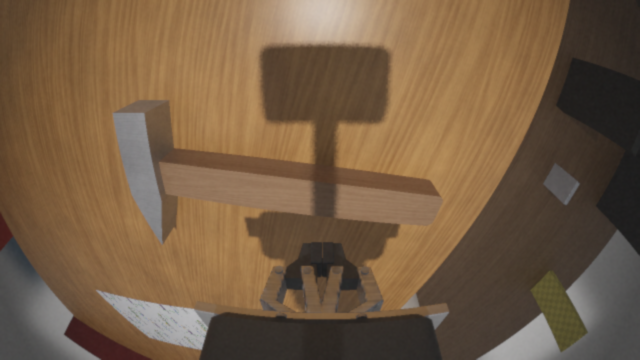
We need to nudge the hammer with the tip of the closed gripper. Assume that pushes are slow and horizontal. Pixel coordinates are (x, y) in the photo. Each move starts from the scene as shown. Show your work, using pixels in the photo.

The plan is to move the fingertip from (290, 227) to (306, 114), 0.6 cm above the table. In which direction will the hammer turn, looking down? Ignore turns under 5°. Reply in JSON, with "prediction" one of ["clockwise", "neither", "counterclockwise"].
Center of mass: (163, 168)
Looking along the push, its line passes 10.3 cm right of the center of mass.
Pushing on the right turns it counterclockwise.
Answer: {"prediction": "counterclockwise"}

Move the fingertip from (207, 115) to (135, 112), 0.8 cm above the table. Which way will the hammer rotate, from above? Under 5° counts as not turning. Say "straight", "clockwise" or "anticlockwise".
Center of mass: (163, 168)
Looking along the push, its line passes 4.2 cm right of the center of mass.
Pushing on the right turns it counterclockwise.
Answer: anticlockwise
